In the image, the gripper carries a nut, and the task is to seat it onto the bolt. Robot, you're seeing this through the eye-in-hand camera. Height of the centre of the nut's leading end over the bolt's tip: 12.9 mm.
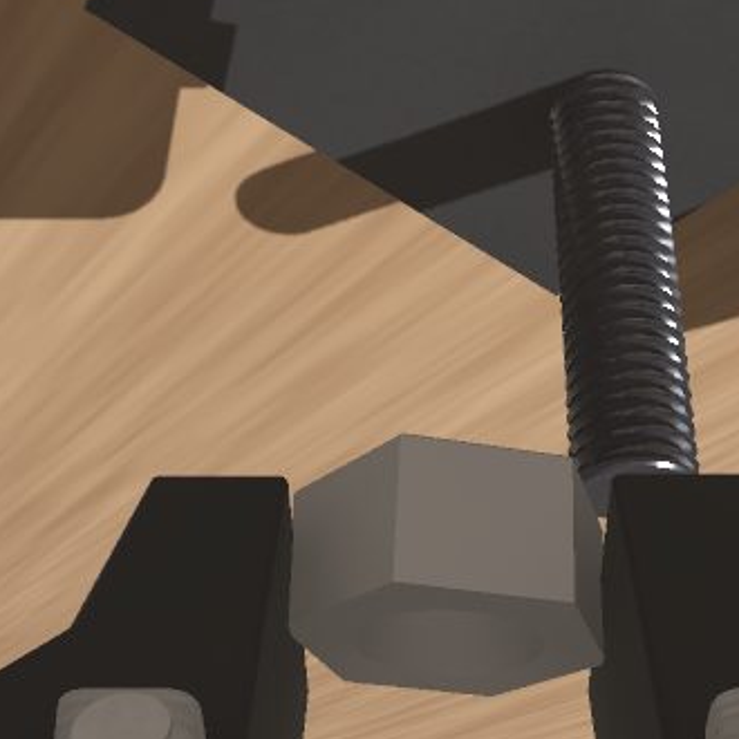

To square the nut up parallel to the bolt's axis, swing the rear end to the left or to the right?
Right
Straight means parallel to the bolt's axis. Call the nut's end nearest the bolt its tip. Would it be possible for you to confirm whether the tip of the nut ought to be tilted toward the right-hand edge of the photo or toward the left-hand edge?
It ought to be tilted toward the left-hand edge.
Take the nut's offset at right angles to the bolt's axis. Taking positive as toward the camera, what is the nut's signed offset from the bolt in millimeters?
+25 mm
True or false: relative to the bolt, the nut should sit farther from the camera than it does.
True
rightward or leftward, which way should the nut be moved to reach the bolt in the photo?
rightward
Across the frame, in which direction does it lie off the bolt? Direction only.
left
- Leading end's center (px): (452, 508)
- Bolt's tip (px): (635, 494)
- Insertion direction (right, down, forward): [0.00, -0.91, 0.41]
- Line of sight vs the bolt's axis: 63°
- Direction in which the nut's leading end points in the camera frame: [0.04, -0.91, 0.41]
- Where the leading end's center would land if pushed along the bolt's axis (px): (450, 353)
